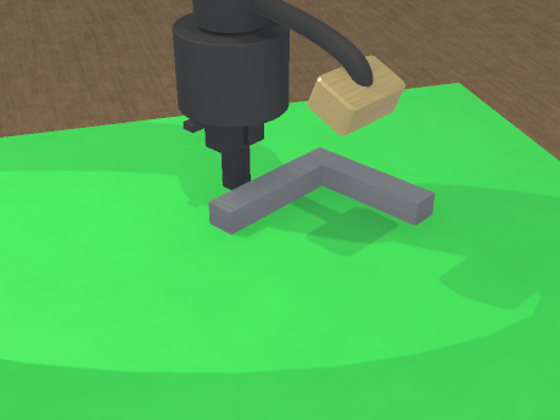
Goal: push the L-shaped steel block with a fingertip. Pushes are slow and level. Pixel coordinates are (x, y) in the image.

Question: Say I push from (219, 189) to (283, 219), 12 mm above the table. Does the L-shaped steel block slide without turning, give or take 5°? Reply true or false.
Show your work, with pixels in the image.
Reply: In the image, it goes mostly right.
The center of mass is at (319, 188).
The push's line passes below the center of mass.
Pushing right, below the center of mass, turns it counterclockwise.
Answer: false
